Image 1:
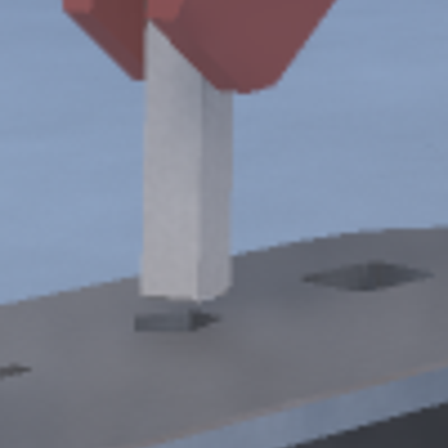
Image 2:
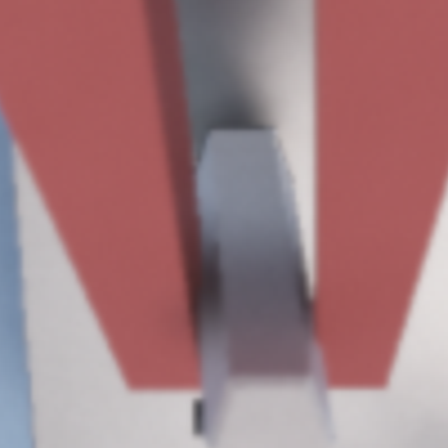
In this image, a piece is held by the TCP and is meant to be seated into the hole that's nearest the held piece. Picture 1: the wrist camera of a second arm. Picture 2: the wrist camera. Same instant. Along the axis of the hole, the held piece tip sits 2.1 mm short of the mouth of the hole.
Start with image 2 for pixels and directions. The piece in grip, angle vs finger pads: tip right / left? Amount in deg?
3° left

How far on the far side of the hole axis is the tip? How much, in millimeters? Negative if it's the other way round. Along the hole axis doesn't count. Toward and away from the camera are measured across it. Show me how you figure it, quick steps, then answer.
Image 2: tip at (242, 168), hole at (242, 167)
Image 1: tip at (181, 294), hole at (174, 321)
Let g be the gap along the axis, d the offset away from image 2's camera, and s the offset to the right in image 2
s ≈ 0.0 mm
In image 2 it looks 0.1 mm out along the axis: 0.37 g + 0.93 d = 0.1
In image 1 it looks 2.1 mm out along the axis: 0.97 g - 0.12 d - 0.19 s = 2.1
Solving: g = 2.1 mm, d = -0.7 mm
=> -0.7

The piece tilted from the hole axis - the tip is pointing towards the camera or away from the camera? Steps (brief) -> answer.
If it were straight, the piece would be seen about 22° from end-on
It's seen about 19° from end-on
Its rear end leans 22 - 19 = 3° towards the camera, so its tip points away from the camera
=> away

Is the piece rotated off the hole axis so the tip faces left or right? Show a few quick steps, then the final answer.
Tip at (242, 168)
30 mm back along its center line: (260, 330)
If it were straight, that would be at (233, 353)
The difference has a component of 25.7 px right
At about 16.46 px/mm, that's 25.7 / 16.46 = 1.6 mm
Its rear end leans asin(1.6 / 30) = 3° that way, so its tip points left
=> left
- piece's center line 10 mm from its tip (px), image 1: (183, 170)
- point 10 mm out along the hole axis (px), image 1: (167, 197)
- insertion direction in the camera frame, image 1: [0.05, 0.99, 0.16]
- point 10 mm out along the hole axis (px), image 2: (239, 221)
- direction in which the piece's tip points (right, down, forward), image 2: [-0.08, -0.45, 0.89]
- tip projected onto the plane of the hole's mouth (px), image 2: (243, 158)
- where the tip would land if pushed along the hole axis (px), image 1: (182, 319)

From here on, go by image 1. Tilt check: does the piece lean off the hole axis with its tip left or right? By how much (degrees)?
4° left

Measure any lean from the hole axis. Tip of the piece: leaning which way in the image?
Left
